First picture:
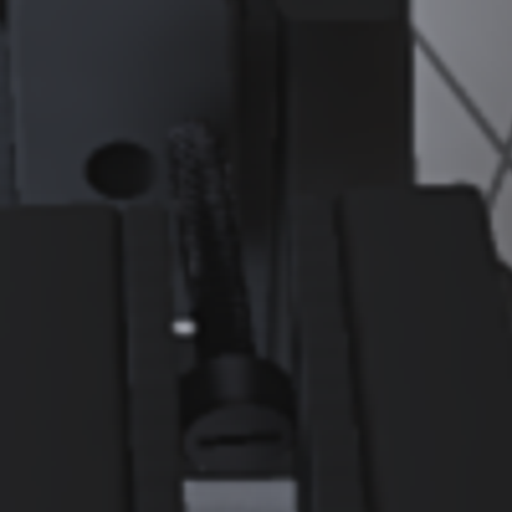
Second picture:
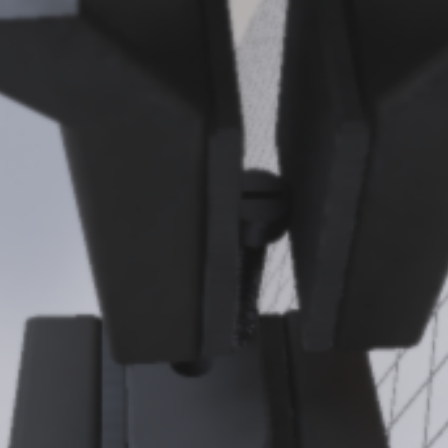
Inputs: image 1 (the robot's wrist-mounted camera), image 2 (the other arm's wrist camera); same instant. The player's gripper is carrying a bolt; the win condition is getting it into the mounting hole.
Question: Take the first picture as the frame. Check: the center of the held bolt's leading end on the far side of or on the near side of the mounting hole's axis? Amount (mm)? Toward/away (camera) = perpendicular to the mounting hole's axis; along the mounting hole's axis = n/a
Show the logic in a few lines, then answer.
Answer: The first picture: tip at (193, 138), mounting hole at (121, 170)
The second picture: tip at (234, 333), mounting hole at (191, 359)
Let g be the gap along the axis, d the offset away from the first picture's camera, and s the offset to the right in the first picture
s ≈ 3.8 mm
In the first picture it looks -1.6 mm out along the axis: 0.63 g + 0.78 d - 0.02 s = -1.6
In the second picture it looks 2.1 mm out along the axis: 0.65 g - 0.76 d + 0.04 s = 2.1
Solving: g = 0.4 mm, d = -2.2 mm
=> near side, 2.2 mm
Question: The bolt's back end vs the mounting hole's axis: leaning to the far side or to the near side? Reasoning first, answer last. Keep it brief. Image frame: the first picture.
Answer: If it were straight, the bolt would be seen about 38° from end-on
It's seen about 48° from end-on
Its back end leans 48 - 38 = 10° to the far side, so its tip points to the near side
=> far side
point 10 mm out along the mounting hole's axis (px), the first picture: (125, 301)
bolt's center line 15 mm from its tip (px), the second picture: (251, 226)
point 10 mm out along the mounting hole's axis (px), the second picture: (190, 275)
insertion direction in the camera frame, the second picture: [0.03, 0.77, 0.63]
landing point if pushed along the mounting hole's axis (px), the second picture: (234, 336)
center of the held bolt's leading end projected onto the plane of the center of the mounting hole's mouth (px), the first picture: (193, 133)
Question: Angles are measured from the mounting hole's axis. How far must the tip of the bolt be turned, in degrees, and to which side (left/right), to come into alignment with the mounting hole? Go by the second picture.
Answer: 4 degrees, right
